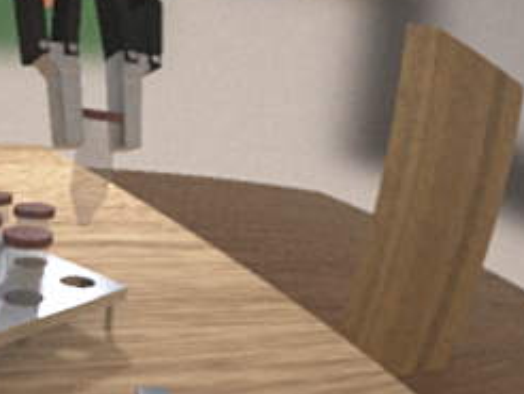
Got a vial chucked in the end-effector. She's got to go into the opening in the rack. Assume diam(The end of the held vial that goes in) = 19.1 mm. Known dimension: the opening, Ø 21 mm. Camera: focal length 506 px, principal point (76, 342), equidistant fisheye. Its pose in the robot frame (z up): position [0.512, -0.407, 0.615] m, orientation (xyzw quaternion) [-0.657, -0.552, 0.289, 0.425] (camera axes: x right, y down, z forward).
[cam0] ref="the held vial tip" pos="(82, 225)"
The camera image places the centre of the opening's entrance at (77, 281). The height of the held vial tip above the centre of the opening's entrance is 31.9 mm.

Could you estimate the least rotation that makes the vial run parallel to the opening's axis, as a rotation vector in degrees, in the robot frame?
[4, 0, 0]
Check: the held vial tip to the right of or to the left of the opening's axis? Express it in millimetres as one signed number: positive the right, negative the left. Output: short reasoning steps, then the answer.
Bottom at (82, 225), opening at (77, 281)
Gap along the axis ≈ 31.9 mm
Pushed straight in, it lands at (77, 281)
Its miss has a component of 0.1 px to the right
Scale that way ≈ 1.85 px/mm
Offset = 0.1 / 1.85 = 0.1 mm
Answer: 0.1
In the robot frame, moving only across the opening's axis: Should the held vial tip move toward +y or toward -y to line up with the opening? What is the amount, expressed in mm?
0.0 mm
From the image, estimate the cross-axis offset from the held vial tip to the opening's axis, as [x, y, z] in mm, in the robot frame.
[-0.1, 0.0, 0.0]
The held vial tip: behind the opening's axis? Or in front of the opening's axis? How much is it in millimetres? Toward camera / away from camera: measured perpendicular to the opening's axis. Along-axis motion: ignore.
Unclear from this view: probably between 4.0 mm in front and 9.0 mm behind. A closer look or another angle would help.
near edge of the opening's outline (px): (76, 289)
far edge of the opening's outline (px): (77, 275)
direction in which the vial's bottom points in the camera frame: [-0.15, 0.88, 0.45]
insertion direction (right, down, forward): [-0.09, 0.88, 0.47]
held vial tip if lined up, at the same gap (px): (82, 225)
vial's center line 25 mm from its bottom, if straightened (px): (87, 177)
